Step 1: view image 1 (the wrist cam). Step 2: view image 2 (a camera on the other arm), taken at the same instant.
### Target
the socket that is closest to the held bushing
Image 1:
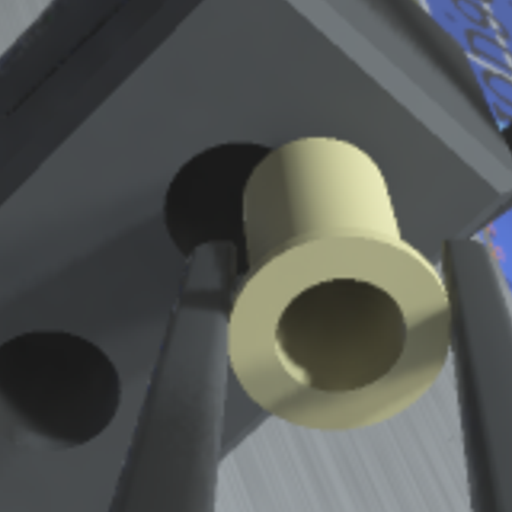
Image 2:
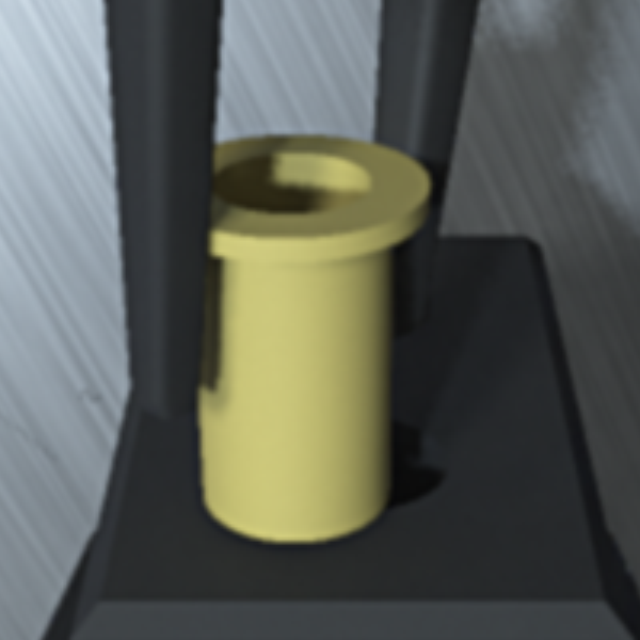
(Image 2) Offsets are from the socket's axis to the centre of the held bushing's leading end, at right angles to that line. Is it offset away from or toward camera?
Toward
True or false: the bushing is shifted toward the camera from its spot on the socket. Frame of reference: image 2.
True
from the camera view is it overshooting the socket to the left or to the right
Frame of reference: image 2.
to the left
